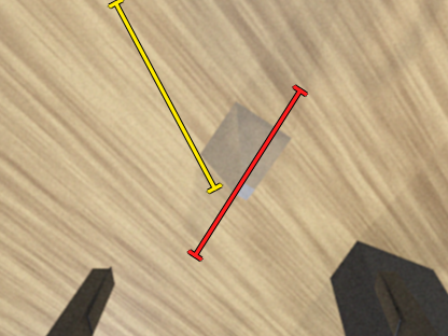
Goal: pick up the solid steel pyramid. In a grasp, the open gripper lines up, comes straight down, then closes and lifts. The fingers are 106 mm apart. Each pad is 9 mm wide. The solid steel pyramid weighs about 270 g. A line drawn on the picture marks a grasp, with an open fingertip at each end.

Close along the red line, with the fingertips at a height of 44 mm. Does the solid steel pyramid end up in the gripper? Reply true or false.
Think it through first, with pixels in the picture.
Open fingertips: (195, 255) and (300, 90)
Way in: clear.
The fingers overlap it by 10 mm from their tips.
Width at the pads: 13 mm
Once gripped, the pads press on it about 15° from head-on.
Weight: about 270 g
Center of mass: (245, 157), 2 mm horizontally from the middle of where it's gripped
The pads can hold that.
Answer: true
